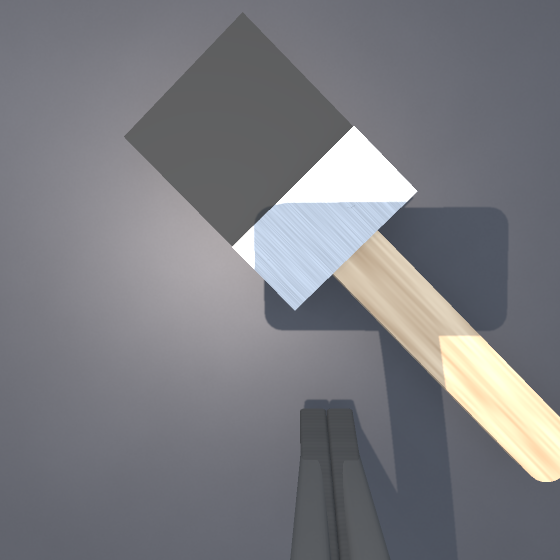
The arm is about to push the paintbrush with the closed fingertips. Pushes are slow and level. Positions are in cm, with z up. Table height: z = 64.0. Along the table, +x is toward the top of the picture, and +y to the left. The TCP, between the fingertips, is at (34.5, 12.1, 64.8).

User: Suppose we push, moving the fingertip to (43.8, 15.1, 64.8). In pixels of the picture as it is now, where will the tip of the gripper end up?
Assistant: (228, 110)

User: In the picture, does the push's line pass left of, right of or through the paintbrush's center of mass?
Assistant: Left of it

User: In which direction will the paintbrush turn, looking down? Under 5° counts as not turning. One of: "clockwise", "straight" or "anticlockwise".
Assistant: clockwise

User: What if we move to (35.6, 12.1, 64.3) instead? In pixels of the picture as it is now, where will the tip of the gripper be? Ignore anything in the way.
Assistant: (324, 376)

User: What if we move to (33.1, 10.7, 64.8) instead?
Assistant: (371, 462)
